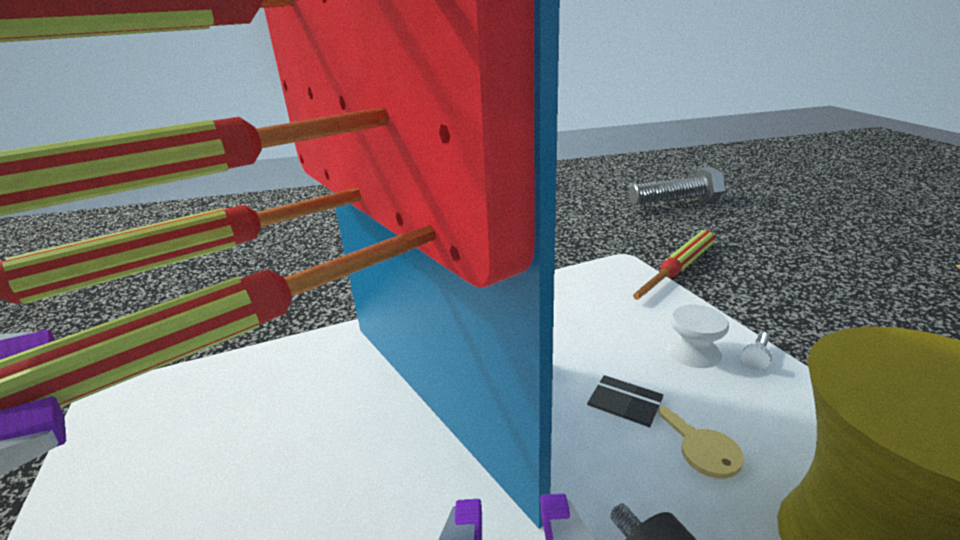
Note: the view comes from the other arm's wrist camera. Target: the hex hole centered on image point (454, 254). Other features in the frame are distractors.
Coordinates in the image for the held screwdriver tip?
(432, 232)

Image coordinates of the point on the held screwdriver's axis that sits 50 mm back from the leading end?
(270, 293)

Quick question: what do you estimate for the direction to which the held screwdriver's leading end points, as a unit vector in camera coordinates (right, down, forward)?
[0.80, -0.36, 0.48]

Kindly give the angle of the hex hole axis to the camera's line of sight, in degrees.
63°

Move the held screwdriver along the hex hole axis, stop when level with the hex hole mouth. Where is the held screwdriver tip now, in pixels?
(432, 232)

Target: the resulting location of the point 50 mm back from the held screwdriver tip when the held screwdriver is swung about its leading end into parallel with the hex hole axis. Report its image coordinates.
(267, 285)

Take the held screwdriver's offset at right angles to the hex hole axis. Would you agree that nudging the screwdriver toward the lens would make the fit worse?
No

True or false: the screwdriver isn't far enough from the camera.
False

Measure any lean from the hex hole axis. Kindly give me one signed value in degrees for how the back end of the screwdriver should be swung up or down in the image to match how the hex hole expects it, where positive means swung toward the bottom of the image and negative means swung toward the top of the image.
-3°

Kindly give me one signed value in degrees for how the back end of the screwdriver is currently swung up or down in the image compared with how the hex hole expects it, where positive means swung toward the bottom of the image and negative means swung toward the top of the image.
+3°

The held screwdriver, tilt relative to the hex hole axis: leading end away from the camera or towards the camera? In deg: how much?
towards, 1°

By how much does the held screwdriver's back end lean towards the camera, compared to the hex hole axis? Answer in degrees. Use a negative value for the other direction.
-1

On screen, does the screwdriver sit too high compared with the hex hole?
Yes
